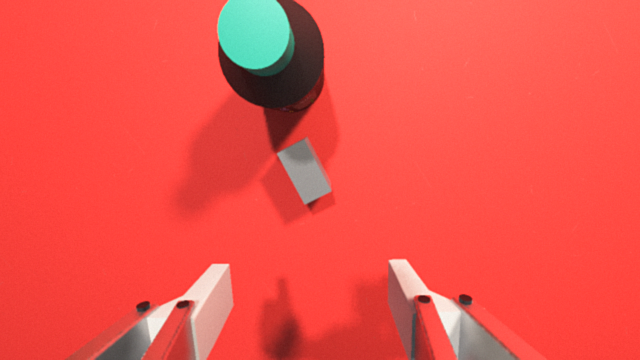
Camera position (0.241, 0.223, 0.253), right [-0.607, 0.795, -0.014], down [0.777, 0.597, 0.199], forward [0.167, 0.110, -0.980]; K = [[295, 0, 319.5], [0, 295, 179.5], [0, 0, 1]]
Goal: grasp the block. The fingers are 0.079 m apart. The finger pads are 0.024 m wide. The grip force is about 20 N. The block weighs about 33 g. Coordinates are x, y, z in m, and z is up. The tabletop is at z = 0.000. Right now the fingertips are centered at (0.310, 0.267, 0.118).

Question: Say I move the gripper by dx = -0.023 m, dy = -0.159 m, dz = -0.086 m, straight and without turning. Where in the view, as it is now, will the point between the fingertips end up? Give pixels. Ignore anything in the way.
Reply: (156, 71)

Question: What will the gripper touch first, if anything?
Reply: The bottle
